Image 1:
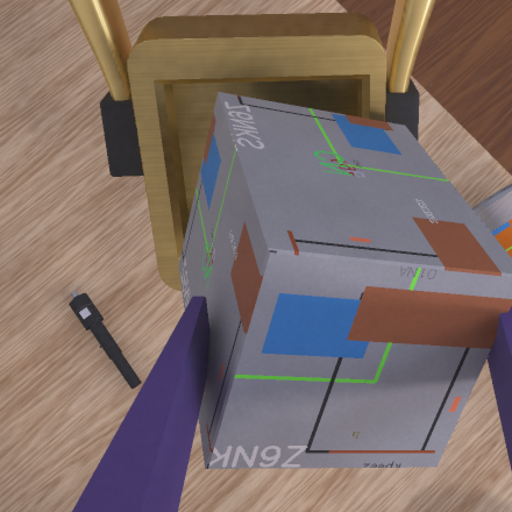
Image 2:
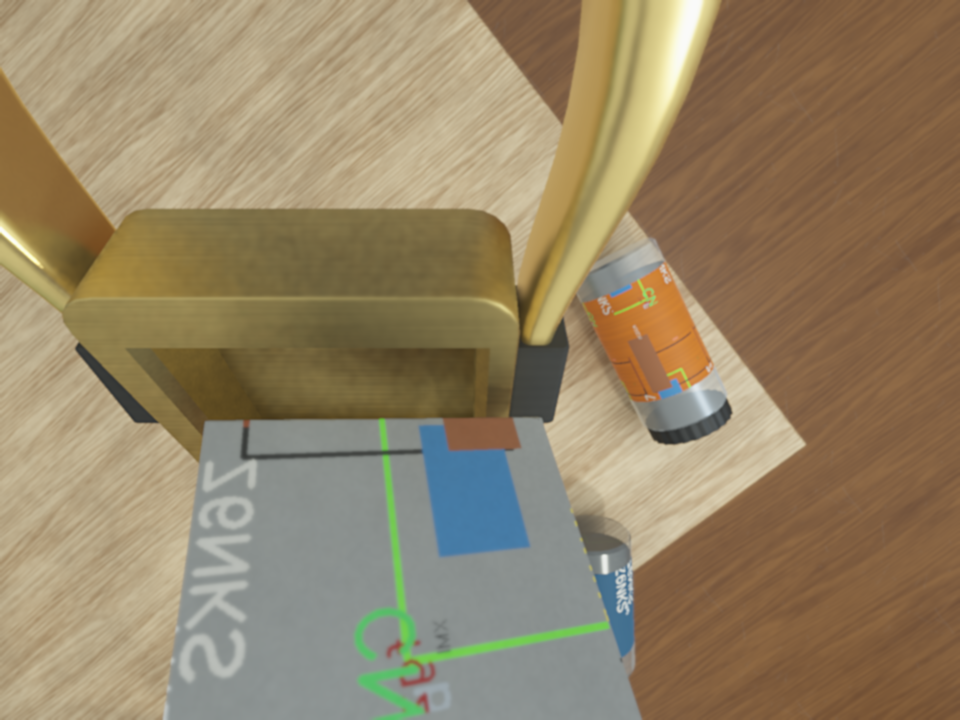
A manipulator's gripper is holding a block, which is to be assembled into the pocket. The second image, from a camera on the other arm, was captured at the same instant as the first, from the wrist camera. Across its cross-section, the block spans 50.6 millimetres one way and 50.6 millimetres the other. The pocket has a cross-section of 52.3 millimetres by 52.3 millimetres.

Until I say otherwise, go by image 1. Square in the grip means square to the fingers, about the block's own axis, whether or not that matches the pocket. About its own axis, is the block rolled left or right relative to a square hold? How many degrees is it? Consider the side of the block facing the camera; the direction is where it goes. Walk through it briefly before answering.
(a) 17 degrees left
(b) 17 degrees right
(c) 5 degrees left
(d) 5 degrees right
Across its leading end, its midline runs from (197, 182) to (376, 206)
Square in the fingers, that would run from (195, 207) to (380, 182)
So it's rolled about 17° right
So: b
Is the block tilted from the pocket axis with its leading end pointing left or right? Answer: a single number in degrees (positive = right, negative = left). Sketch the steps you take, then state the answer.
Leading end at (290, 194)
50 mm back along its center line: (337, 308)
If it were straight, that would be at (292, 312)
The difference has a component of 45.2 px right
At about 4.72 px/mm, that's 45.2 / 4.72 = 9.6 mm
Its rear end leans asin(9.6 / 50) = 11° that way, so its leading end points left
So: -11
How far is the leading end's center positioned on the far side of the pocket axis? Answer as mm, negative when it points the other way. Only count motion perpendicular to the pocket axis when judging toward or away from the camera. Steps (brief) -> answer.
Image 1: leading end at (290, 194), pocket at (268, 172)
Image 2: leading end at (368, 488), pocket at (343, 436)
Let g be the gap along the axis, d the offset away from image 1's camera, and s the offset to the right in image 1
s ≈ 6.1 mm
In image 1 it looks 5.7 mm out along the axis: 0.47 g + 0.88 d - 0.03 s = 5.7
In image 2 it looks 9.1 mm out along the axis: 0.89 g + 0.45 d - 0.1 s = 9.1
Solving: g = 10.3 mm, d = 1.2 mm
So: 1.2
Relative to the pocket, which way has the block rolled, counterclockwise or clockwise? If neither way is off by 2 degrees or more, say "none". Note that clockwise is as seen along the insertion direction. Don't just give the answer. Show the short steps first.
Across its leading end, its midline runs from (197, 182) to (376, 206)
Matched to the pocket, that would run from (195, 207) to (380, 182)
So it's rolled about 17° clockwise
So: Clockwise
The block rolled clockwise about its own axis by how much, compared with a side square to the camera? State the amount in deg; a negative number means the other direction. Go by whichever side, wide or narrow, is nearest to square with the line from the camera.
34
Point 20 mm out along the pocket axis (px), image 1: (267, 209)
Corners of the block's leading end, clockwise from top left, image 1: (217, 91), (404, 124), (350, 279), (178, 263)
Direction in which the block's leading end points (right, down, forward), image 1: [-0.26, -0.48, 0.84]
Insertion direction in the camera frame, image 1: [-0.07, -0.50, 0.87]
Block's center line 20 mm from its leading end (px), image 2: (377, 602)
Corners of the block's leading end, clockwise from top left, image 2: (205, 418), (540, 415), (458, 527), (229, 548)
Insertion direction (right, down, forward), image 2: [0.00, -0.80, 0.60]
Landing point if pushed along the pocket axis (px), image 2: (374, 439)
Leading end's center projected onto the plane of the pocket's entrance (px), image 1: (290, 176)
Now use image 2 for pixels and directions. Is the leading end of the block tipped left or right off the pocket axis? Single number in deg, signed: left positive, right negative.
11
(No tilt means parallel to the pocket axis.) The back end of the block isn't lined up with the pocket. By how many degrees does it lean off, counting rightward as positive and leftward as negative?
+11°
